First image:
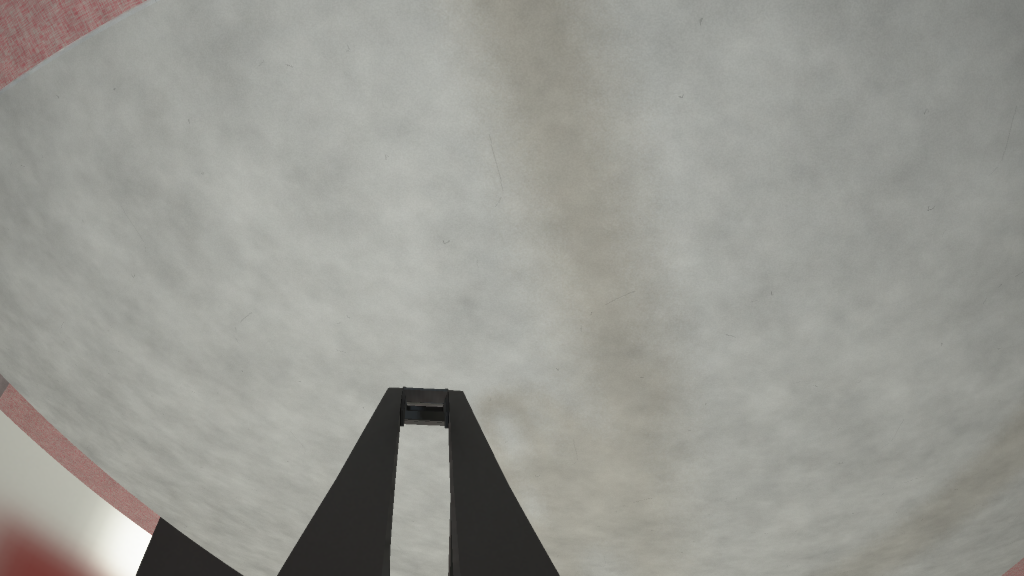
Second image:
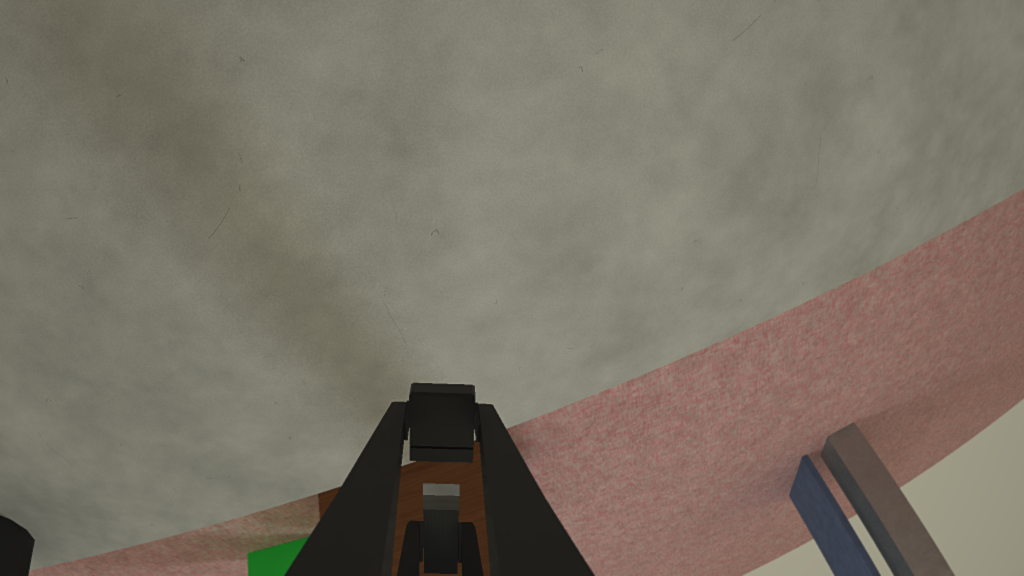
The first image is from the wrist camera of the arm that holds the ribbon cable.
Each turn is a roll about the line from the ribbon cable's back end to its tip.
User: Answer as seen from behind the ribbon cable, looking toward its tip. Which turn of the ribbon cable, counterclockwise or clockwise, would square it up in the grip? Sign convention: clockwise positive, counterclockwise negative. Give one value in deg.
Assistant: 0.0
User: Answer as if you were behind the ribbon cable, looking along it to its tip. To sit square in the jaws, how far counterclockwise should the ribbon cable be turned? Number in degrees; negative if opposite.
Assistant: 0.0
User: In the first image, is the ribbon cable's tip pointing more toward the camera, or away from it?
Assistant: away
